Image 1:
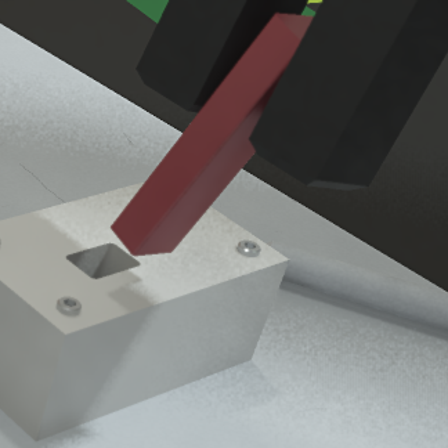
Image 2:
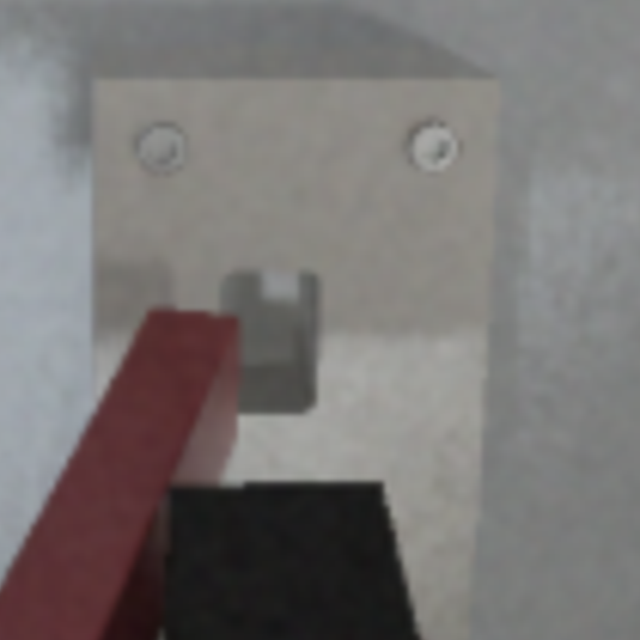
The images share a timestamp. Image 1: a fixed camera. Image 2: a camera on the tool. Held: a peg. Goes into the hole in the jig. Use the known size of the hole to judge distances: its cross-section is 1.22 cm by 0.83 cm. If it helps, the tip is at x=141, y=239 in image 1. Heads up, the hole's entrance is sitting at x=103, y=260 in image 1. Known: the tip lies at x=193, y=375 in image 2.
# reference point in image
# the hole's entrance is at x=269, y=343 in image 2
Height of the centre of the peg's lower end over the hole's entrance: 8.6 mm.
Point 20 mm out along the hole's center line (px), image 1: x=130, y=163
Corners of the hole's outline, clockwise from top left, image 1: x=63, y=256, x=112, y=241, x=143, y=264, x=93, y=280
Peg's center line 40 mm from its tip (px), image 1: x=287, y=57
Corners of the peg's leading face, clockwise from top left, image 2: x=146, y=306, x=240, y=315, x=238, y=442, x=148, y=432
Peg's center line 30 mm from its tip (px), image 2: x=92, y=596
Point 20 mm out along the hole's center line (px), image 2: x=299, y=421
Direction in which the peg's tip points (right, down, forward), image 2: [0.27, -0.31, 0.91]
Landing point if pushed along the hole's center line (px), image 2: x=186, y=344
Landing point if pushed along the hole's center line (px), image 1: x=129, y=280

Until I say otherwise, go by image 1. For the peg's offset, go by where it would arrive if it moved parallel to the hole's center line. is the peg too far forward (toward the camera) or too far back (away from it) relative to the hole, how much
too far forward, 4.3 mm

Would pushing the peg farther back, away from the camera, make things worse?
No

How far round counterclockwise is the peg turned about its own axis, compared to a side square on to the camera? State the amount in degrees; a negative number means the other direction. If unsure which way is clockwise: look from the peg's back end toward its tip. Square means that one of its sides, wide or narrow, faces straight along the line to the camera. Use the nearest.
-27.0

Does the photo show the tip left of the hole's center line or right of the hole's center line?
Right

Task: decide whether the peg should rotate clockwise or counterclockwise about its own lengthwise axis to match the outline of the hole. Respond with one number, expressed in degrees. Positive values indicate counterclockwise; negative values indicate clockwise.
0.0

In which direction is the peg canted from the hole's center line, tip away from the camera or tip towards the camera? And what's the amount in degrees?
Away, 0.9°

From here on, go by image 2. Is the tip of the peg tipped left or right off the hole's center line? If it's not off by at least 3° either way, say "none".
Right
